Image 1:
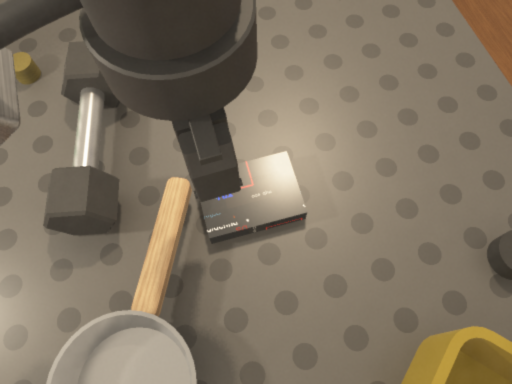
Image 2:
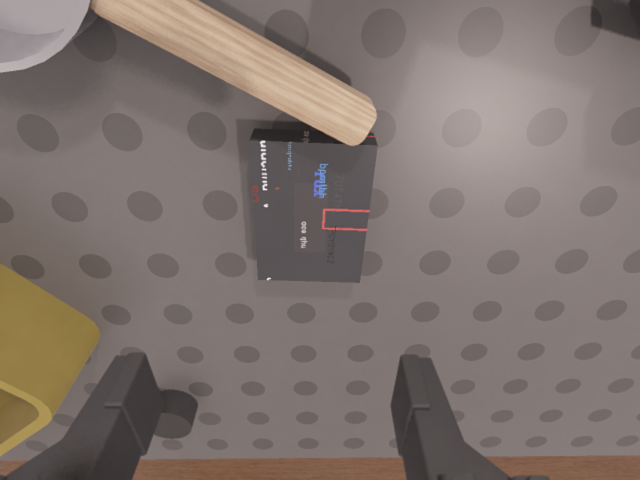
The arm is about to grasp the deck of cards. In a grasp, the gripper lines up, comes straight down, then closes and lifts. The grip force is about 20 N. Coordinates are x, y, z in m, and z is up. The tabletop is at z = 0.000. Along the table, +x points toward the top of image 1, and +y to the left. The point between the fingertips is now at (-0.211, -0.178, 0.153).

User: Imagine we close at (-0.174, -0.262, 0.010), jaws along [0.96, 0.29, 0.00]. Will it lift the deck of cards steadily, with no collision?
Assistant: No.
